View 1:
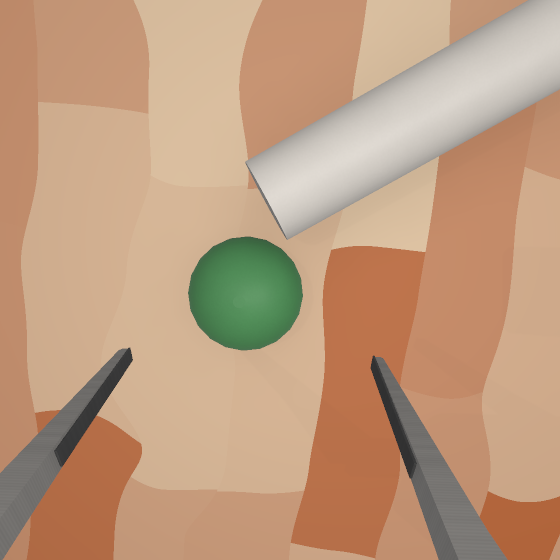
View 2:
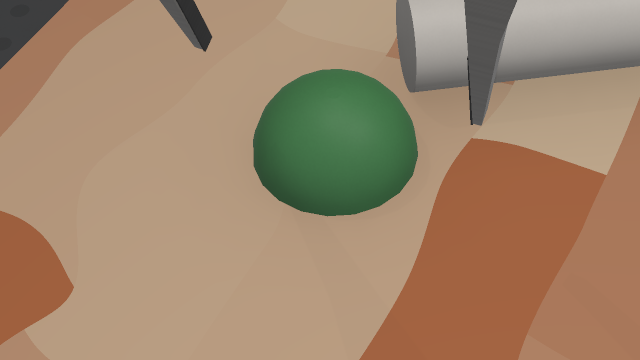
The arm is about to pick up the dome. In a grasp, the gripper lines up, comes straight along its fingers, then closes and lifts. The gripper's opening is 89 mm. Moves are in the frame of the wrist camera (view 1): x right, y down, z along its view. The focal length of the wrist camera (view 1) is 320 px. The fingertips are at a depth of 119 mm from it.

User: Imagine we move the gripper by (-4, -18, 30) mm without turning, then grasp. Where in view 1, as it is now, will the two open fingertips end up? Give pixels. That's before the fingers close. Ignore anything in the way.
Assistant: (153, 301) and (344, 307)

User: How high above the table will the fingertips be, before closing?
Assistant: 23 mm

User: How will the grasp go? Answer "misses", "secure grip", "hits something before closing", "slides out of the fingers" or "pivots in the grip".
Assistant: slides out of the fingers

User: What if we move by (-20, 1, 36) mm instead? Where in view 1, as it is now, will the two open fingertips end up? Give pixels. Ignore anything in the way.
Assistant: (123, 338) and (307, 344)

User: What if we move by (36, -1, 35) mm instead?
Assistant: (239, 334) and (425, 340)

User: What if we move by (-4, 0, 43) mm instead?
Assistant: (163, 334) and (339, 339)

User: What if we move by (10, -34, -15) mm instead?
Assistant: (140, 260) and (414, 269)

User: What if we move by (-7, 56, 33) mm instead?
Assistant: (148, 455) and (335, 461)

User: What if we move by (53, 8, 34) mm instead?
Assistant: (275, 353) and (462, 360)
